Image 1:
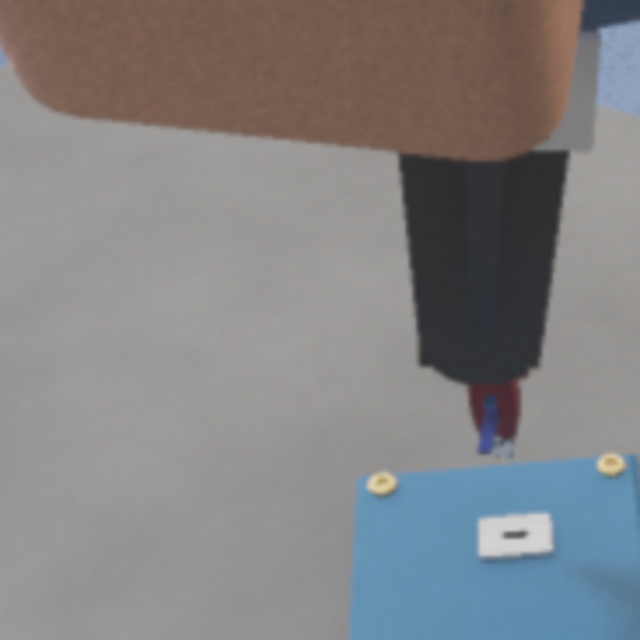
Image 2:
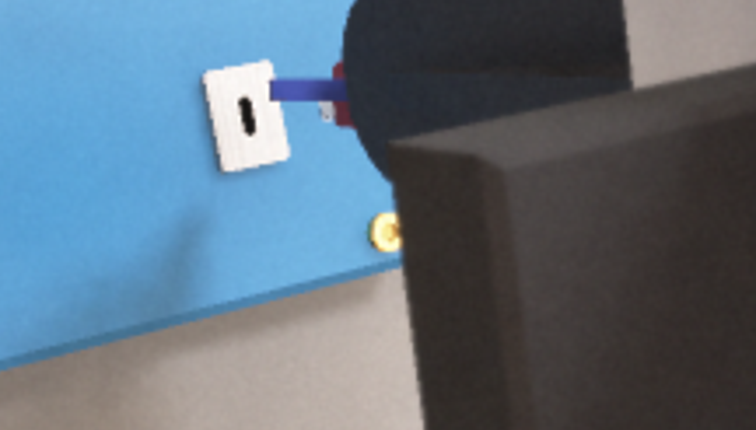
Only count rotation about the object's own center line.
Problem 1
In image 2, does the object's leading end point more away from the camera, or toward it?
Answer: away
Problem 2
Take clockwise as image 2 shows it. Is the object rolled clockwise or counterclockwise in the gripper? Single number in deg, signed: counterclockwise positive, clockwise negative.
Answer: -11
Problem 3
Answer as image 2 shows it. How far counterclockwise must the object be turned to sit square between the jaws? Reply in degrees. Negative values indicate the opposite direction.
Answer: 11
